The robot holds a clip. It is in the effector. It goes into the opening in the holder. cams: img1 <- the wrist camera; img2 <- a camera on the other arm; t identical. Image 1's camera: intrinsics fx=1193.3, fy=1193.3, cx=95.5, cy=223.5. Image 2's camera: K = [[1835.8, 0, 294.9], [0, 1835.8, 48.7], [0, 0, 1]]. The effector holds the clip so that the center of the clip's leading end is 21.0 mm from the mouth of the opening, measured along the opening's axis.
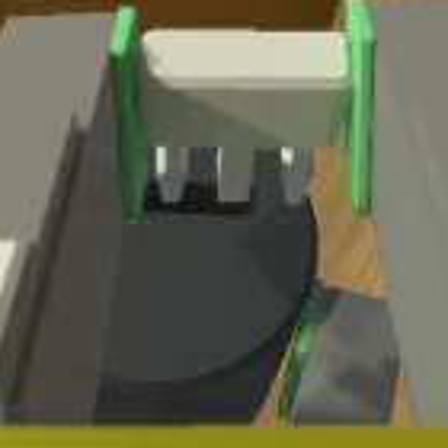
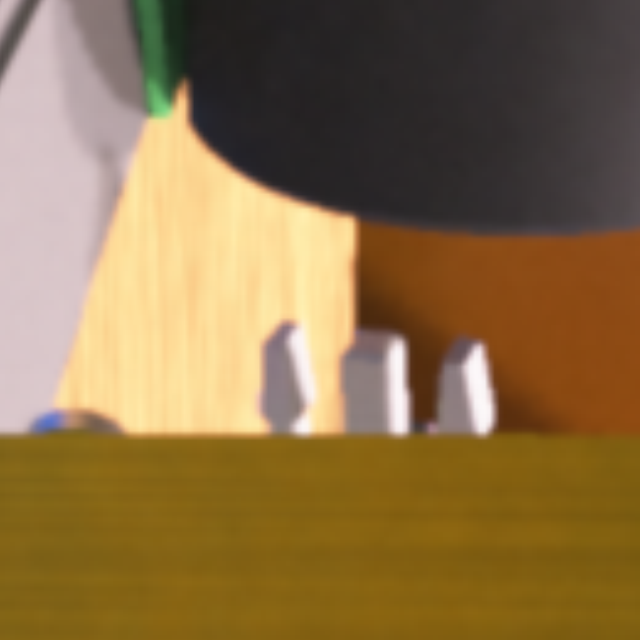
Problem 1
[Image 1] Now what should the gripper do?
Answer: Swing the clip's rear end 3° to the right, pivoting on its leading end. Move the clip 6.1 mm to the left and 8.4 mm away from the viewer. Then slide it straight in.
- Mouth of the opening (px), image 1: (188, 198)
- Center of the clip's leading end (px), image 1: (232, 186)
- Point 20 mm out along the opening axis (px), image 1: (199, 132)
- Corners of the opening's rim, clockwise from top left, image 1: (121, 179), (255, 185), (256, 217), (119, 211)
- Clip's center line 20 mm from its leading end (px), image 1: (240, 108)
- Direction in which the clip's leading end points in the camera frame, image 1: [0.05, 0.46, 0.89]
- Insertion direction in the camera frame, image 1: [-0.01, 0.46, 0.89]
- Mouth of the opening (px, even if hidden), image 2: (452, 92)
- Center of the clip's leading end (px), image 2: (370, 342)
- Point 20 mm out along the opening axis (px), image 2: (448, 296)
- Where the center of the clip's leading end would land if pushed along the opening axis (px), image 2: (370, 119)
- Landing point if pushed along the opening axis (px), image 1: (217, 252)
